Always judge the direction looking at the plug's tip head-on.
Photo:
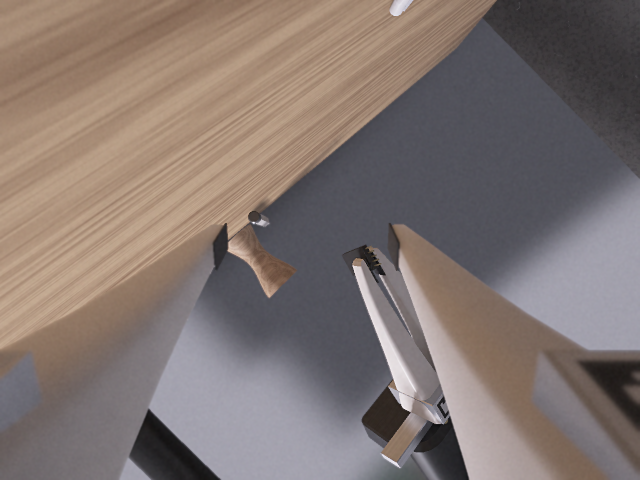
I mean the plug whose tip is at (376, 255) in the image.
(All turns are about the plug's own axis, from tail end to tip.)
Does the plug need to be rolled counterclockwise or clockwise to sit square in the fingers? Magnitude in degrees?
counterclockwise, 13 degrees
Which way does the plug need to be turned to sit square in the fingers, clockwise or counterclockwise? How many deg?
counterclockwise, 13 degrees
